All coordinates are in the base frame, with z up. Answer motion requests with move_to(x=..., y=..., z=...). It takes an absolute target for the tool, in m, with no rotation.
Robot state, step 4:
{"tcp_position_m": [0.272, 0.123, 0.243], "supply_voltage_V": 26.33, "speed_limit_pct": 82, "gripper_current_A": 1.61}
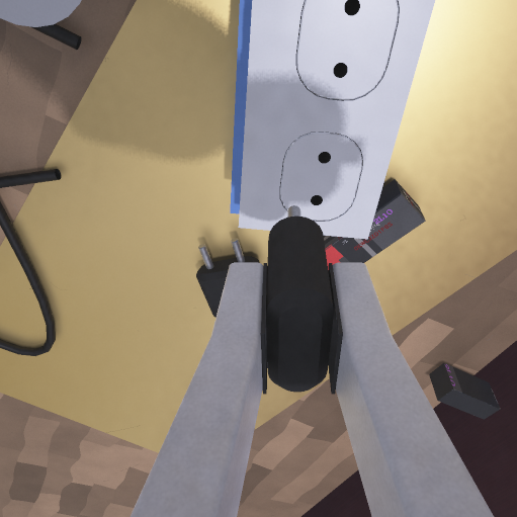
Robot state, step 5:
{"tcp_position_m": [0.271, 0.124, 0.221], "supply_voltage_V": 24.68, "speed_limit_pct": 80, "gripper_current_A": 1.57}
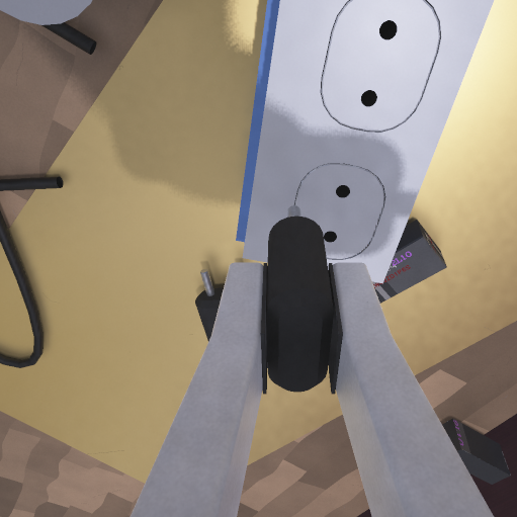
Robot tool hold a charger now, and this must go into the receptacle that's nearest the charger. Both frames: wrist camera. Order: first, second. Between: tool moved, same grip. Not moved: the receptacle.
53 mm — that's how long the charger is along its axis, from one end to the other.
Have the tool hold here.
move_to(x=0.271, y=0.124, z=0.221)
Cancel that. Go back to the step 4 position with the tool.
move_to(x=0.272, y=0.123, z=0.243)
